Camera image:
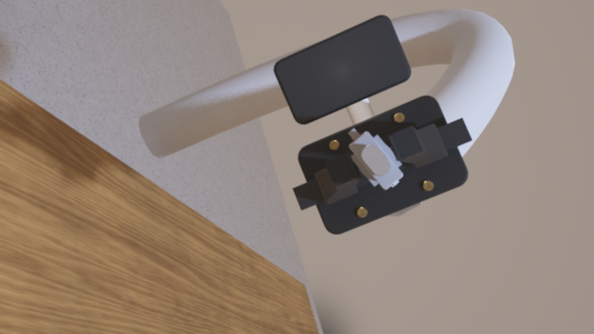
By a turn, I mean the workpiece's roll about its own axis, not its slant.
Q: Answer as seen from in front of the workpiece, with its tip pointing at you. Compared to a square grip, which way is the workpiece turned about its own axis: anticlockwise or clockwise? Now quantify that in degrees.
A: Anticlockwise, 17°
